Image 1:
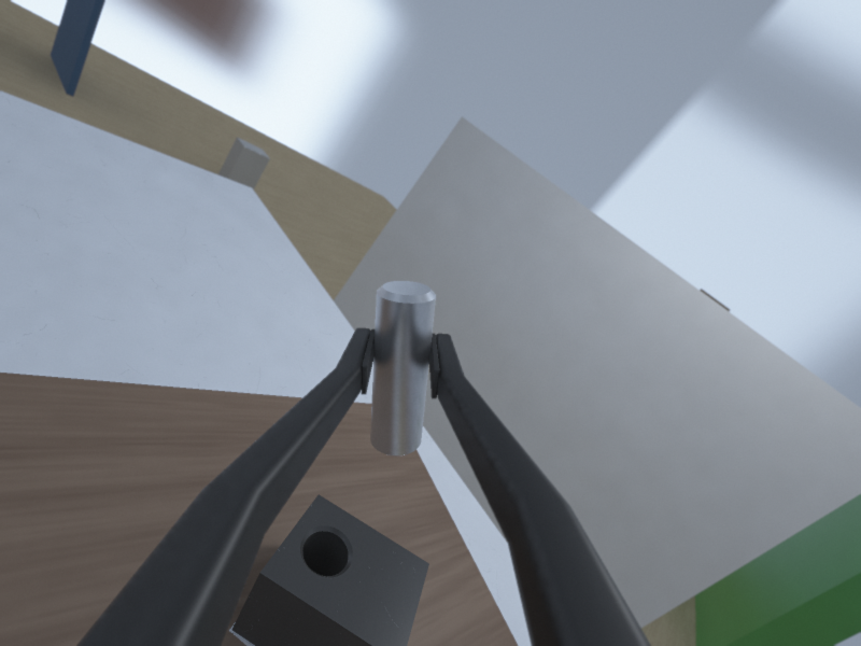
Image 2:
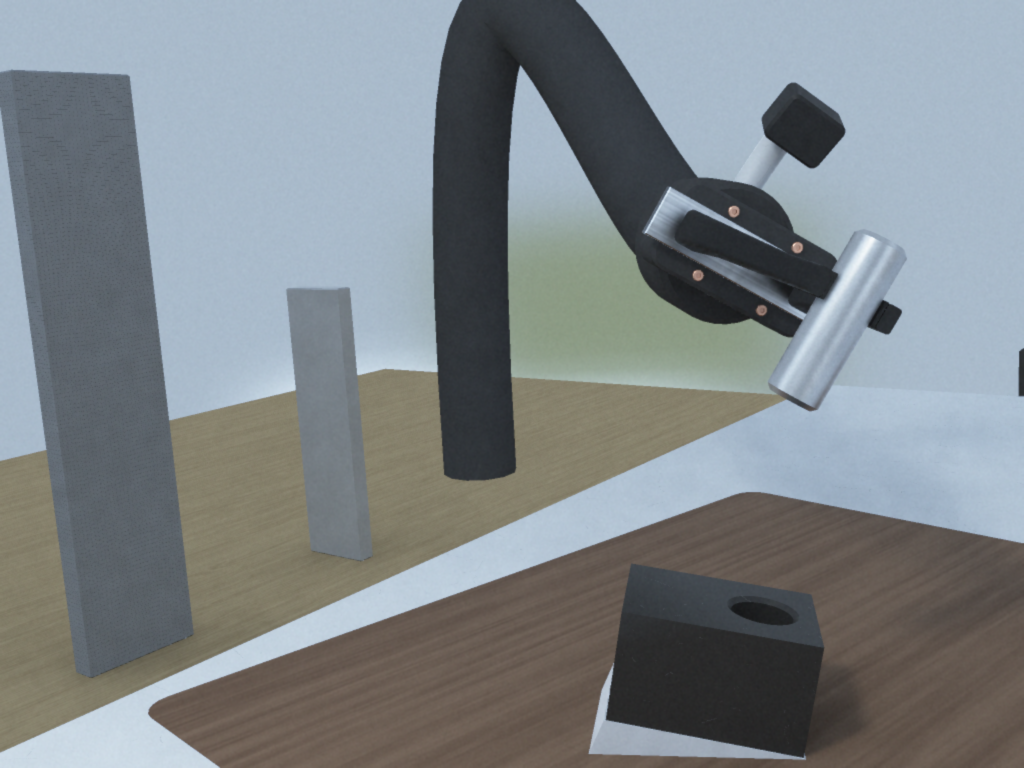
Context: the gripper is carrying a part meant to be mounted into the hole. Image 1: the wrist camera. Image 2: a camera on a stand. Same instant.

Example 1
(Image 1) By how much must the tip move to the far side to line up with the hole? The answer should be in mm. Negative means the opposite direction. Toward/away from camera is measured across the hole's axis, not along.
+7.0
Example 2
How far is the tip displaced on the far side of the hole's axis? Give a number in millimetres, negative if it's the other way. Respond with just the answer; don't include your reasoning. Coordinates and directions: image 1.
-7.0
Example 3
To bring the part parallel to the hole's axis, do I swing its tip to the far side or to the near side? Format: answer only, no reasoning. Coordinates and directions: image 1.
near side
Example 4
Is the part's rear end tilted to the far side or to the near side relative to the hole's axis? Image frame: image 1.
near side
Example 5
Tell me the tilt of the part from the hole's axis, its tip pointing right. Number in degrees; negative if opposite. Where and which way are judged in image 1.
+20.8
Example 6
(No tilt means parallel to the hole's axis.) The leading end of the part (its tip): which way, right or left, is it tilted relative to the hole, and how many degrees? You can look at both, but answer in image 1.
Right, 20.8°
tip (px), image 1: [395, 442]
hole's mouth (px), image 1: [327, 550]
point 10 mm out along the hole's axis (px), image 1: [335, 536]
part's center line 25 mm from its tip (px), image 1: [399, 387]
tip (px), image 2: [789, 400]
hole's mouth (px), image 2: [762, 610]
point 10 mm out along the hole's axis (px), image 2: [767, 584]
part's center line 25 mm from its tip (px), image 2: [825, 338]
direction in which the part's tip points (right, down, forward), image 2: [-0.47, 0.87, 0.14]
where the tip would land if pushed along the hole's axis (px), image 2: [755, 601]
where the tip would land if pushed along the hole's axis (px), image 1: [325, 565]
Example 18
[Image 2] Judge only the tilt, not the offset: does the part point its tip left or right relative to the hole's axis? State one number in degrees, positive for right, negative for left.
-20.0
